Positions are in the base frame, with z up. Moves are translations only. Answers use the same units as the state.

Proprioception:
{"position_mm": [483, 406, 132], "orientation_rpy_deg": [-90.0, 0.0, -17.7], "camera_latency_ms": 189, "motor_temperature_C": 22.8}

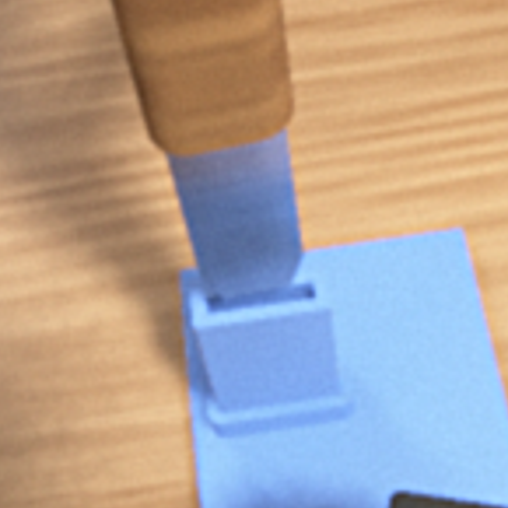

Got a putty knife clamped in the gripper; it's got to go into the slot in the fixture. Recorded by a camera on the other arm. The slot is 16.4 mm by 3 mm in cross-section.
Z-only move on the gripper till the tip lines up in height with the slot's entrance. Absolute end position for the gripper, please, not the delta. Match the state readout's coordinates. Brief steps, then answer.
Now at [483, 406, 132]
Move by [0, 0, -5]
x: 483 + 0 = 483
y: 406 + 0 = 406
z: 132 - 5 = 127
Answer: [483, 406, 127]

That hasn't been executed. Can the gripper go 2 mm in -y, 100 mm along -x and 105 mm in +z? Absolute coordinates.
[383, 404, 237]
